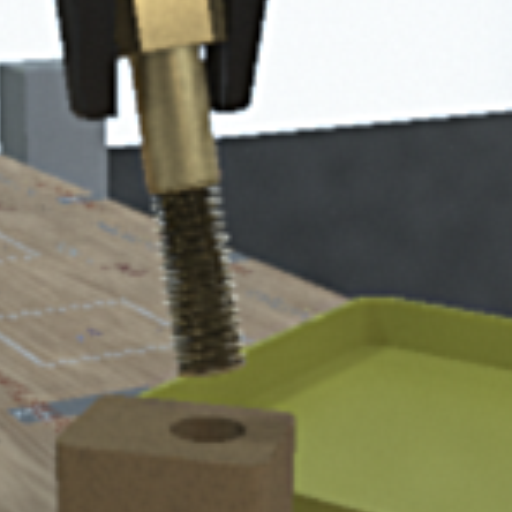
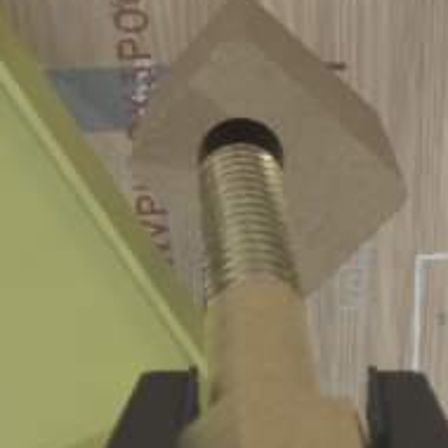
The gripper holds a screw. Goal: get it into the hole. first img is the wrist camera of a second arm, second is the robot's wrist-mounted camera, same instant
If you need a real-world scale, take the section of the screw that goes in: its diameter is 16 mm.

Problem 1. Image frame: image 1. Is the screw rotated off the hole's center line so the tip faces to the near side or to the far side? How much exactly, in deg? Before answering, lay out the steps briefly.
If it were straight, the screw would be seen about 72° from end-on
It's seen about 81° from end-on
Its tail end leans 81 - 72 = 9° to the far side, so its tip points to the near side
Answer: 9° to the near side
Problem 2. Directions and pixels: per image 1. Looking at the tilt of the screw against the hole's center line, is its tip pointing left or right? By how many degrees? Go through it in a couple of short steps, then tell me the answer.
Tip at (211, 370)
50 mm back along its center line: (176, 136)
If it were straight, that would be at (215, 137)
The difference has a component of 39.0 px left
At about 4.83 px/mm, that's 39.0 / 4.83 = 8.1 mm
Its tail end leans asin(8.1 / 50) = 9° that way, so its tip points right
Answer: 9° right
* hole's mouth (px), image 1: (207, 429)
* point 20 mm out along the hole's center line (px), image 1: (209, 342)
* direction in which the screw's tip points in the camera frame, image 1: [0.16, 0.96, 0.24]
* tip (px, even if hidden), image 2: (239, 180)
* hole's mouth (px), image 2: (241, 160)
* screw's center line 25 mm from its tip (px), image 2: (249, 262)
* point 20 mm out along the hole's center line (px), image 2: (239, 197)
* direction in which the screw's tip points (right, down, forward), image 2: [-0.10, -0.63, 0.77]
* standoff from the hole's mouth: 14.0 mm
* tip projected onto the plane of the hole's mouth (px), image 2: (240, 155)
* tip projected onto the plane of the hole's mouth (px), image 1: (209, 430)
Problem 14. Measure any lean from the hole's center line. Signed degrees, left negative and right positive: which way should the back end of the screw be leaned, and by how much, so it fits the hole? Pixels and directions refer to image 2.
-5°
